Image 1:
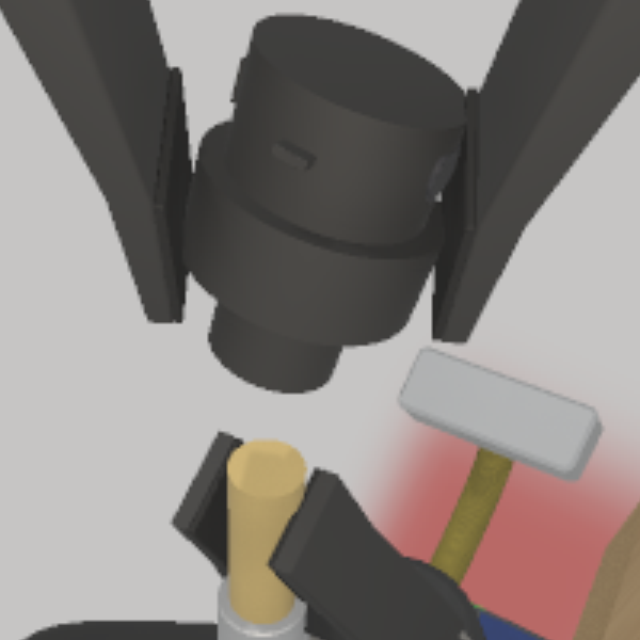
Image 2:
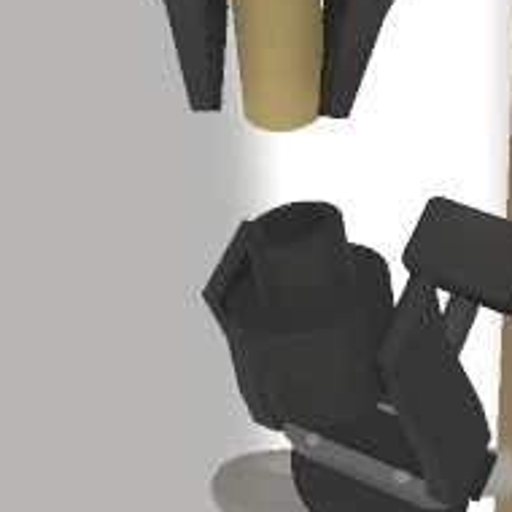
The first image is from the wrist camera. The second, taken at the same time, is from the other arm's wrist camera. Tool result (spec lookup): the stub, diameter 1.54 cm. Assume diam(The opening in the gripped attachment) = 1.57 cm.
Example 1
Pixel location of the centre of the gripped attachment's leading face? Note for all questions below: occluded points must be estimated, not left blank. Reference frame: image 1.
(271, 352)

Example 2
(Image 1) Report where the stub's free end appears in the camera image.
(267, 468)

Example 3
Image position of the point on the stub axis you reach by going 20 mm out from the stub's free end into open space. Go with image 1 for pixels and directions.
(269, 390)

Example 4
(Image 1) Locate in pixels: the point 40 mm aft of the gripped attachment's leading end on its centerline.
(350, 113)

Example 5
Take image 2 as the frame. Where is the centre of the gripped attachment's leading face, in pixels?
(292, 224)

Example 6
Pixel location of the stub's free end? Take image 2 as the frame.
(284, 108)

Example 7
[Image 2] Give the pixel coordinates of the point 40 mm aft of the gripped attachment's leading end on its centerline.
(325, 366)

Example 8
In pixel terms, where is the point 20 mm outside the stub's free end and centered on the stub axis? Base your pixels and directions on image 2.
(290, 192)

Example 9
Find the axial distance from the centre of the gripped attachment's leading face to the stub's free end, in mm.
28.5 mm

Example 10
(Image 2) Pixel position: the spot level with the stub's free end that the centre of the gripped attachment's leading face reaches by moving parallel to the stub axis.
(284, 108)

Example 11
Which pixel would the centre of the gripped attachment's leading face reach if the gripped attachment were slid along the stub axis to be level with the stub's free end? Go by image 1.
(267, 468)

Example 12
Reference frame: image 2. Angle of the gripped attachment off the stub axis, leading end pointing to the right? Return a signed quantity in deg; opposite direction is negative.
-8

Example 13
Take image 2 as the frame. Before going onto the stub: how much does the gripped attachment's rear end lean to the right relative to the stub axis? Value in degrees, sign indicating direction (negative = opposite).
8

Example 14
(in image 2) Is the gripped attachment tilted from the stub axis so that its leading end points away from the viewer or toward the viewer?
Away

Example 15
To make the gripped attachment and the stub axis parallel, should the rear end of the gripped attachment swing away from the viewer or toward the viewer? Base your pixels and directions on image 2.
Away
